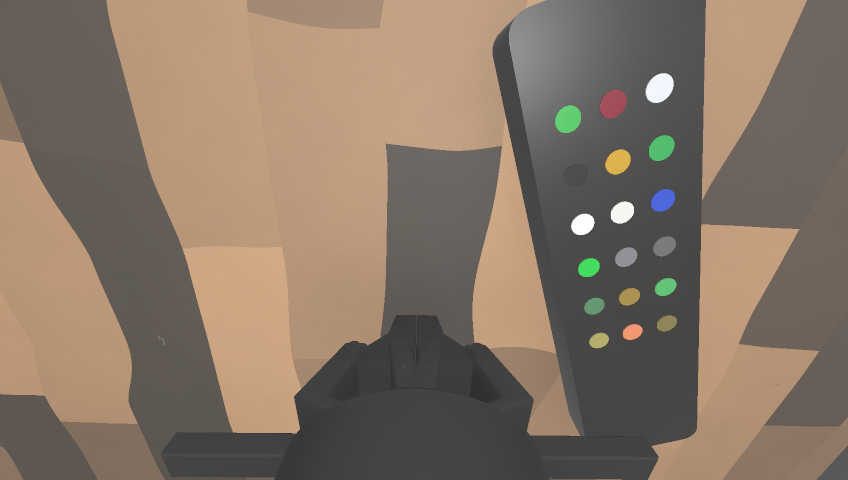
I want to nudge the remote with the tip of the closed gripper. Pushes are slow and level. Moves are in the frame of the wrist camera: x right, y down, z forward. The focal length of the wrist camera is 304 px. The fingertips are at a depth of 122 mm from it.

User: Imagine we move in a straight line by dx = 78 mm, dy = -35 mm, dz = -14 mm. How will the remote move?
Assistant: It slides, and turns clockwise by about 20° (seen from above).

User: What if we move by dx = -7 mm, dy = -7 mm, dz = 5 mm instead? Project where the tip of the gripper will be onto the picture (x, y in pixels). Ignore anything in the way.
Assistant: (400, 311)
